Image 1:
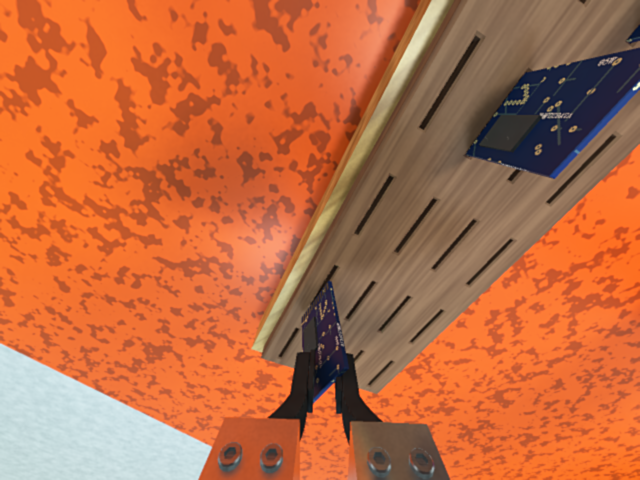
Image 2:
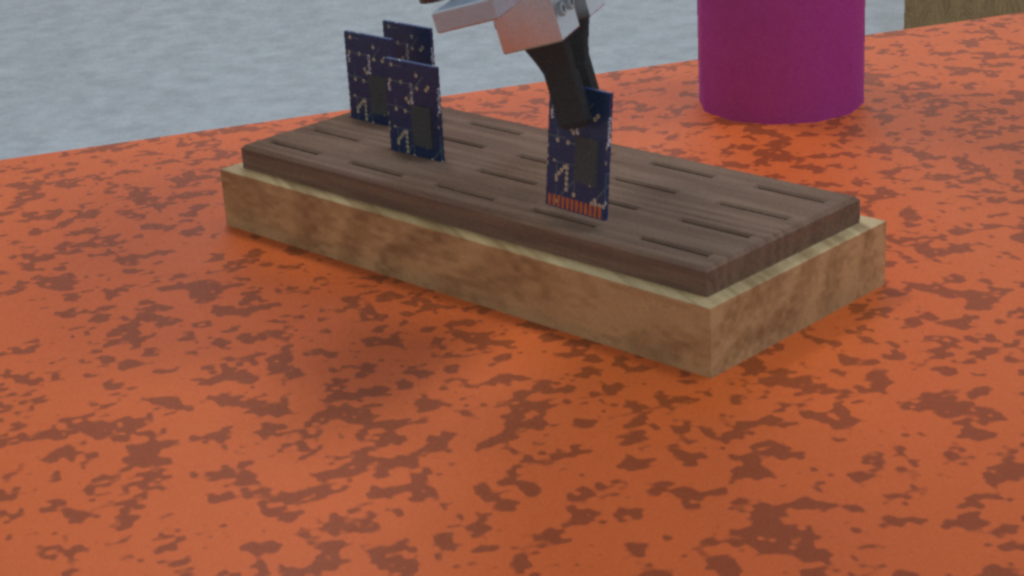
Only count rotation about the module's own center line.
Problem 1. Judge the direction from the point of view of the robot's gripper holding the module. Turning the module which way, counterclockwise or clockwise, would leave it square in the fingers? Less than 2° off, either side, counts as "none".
counterclockwise
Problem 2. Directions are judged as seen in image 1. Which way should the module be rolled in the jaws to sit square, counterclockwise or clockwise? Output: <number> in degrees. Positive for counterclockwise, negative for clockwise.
30
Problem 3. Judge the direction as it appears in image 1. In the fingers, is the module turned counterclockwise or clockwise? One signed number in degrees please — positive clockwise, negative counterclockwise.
30
